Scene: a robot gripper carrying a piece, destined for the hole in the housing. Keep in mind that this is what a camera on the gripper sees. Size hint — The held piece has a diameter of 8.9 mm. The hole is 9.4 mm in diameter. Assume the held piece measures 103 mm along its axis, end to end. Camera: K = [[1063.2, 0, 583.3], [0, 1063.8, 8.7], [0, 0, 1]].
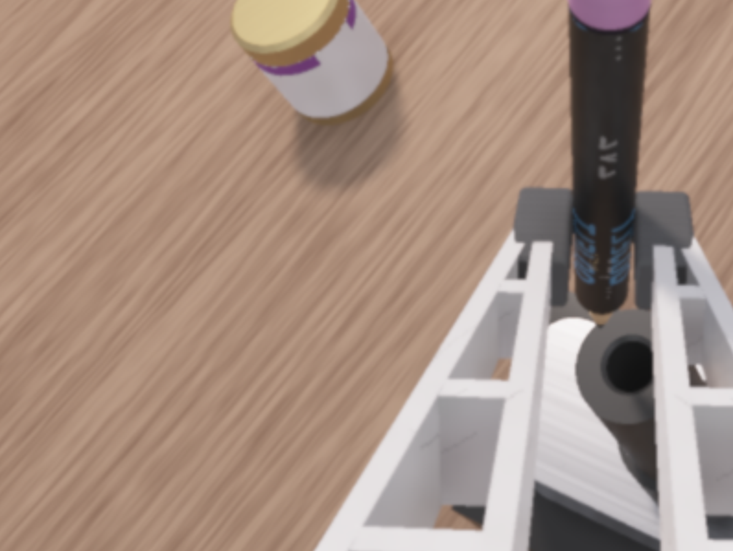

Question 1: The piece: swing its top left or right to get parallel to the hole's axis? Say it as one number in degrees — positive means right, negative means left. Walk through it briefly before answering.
Leading end at [600, 326]
50 mm back along its center line: [604, 191]
If it were straight, that would be at [512, 193]
The difference has a component of 89.3 px right
At about 6.96 px/mm, that's 89.3 / 6.96 = 12.8 mm
Its top leans asin(12.8 / 50) = 15° that way, so its leading end points left
=> -15

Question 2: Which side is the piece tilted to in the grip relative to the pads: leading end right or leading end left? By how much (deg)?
0 degrees

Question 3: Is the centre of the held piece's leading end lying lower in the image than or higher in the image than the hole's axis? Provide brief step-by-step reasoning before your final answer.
Leading end at [600, 326], hole at [630, 364]
Gap along the axis ≈ 10.1 mm
Pushed straight in, it lands at [614, 346]
Its miss has a component of 19.3 px up in the image
Scale that way ≈ 5.44 px/mm
Offset = 19.3 / 5.44 = 3.5 mm
=> Higher
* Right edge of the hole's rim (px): [655, 362]
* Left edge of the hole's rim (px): [604, 366]
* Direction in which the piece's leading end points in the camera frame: [0.00, 0.61, 0.79]
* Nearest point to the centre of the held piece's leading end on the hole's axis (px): [617, 344]
